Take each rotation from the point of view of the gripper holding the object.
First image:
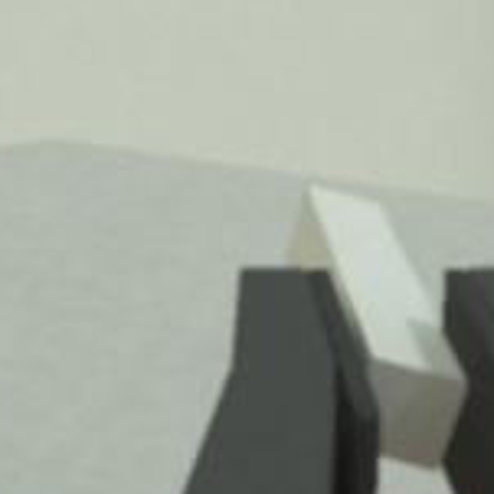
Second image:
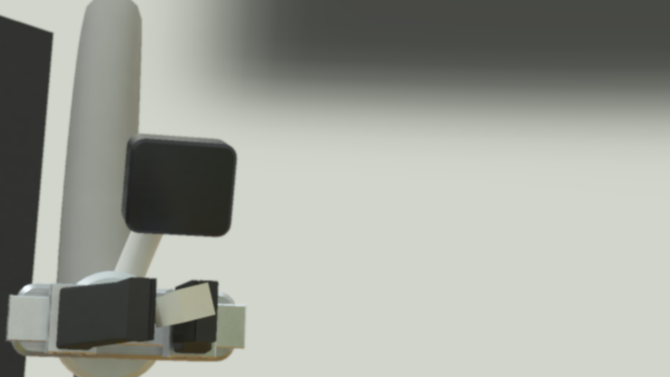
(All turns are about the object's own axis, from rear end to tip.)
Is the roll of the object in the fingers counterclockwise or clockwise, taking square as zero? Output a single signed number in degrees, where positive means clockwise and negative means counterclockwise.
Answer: 16
